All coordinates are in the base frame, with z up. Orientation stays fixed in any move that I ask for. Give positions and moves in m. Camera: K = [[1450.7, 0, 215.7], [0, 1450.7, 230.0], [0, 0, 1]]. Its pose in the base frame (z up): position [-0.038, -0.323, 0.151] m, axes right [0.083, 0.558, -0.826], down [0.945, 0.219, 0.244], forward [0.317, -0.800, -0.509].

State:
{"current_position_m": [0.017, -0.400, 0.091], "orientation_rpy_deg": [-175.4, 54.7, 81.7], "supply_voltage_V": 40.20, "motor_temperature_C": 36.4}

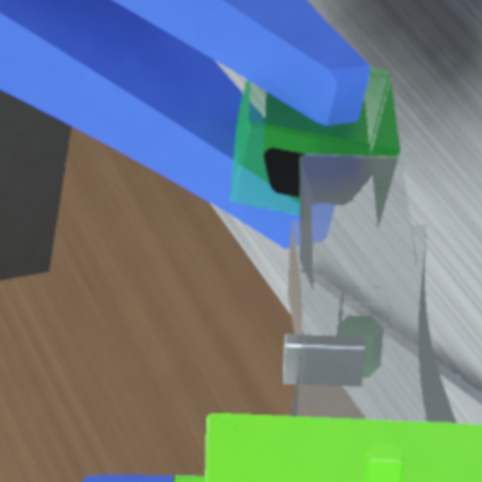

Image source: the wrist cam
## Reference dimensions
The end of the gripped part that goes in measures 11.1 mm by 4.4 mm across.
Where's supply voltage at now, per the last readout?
40.20 V

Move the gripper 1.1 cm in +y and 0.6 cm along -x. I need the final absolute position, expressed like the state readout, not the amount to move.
[0.011, -0.389, 0.091]

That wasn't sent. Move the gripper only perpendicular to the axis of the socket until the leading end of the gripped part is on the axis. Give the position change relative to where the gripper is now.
[0.003, -0.003, 0.003]
